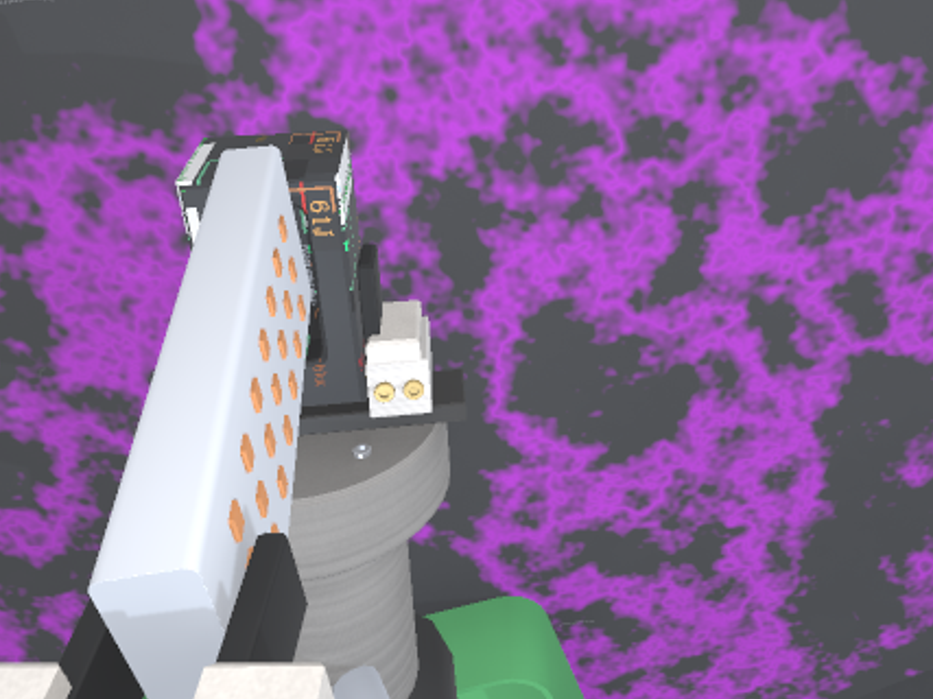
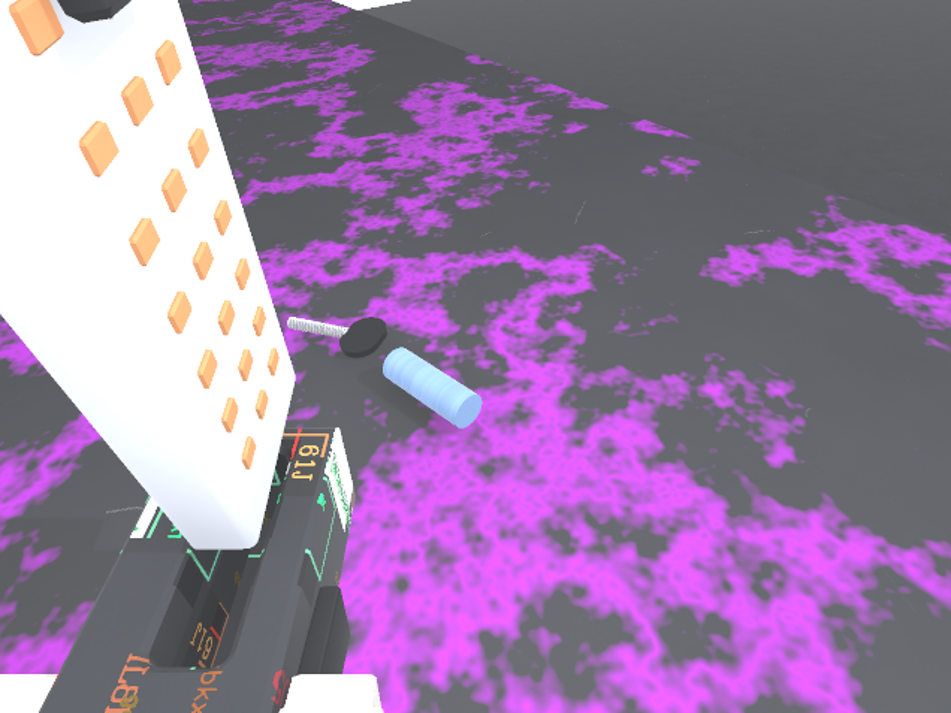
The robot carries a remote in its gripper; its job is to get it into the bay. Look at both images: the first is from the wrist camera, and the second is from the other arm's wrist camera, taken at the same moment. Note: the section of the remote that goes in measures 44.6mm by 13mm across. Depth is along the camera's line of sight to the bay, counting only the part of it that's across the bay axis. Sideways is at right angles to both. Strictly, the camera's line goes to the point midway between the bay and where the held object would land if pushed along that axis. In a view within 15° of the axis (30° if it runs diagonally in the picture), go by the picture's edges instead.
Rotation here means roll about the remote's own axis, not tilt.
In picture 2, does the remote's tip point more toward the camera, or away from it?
Away
